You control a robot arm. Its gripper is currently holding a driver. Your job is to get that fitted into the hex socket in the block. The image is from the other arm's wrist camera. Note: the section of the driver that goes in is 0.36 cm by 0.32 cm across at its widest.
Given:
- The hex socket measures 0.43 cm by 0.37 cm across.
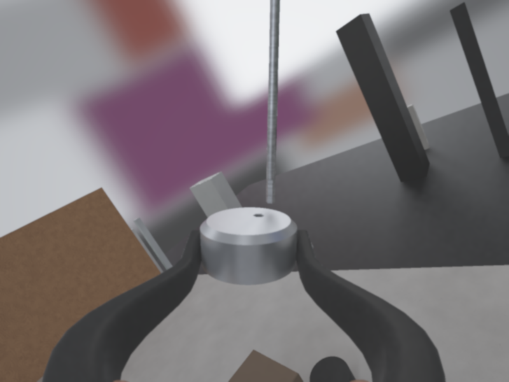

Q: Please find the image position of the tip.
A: (270, 202)

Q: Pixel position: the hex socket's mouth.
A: (258, 215)

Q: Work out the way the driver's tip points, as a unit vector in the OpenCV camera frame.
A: [-0.01, 0.96, 0.26]

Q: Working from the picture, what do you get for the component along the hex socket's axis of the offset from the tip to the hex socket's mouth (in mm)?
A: 3 mm

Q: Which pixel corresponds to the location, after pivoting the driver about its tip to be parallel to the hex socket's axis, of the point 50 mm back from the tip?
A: (271, 73)

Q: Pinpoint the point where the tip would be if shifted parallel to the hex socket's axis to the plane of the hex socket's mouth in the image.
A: (270, 208)

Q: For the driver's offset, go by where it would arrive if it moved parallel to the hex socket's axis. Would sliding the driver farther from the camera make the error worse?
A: Yes

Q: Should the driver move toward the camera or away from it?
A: toward

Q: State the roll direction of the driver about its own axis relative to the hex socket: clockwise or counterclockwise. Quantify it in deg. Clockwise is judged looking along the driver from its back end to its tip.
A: Can't tell exactly from this view: somewhere between 53° clockwise and 0°. A closer look or another angle would help.

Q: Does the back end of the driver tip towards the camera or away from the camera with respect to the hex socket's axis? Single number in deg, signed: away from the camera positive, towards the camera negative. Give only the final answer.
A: -2

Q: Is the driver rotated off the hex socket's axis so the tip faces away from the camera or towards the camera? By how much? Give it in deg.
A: Away, 2°
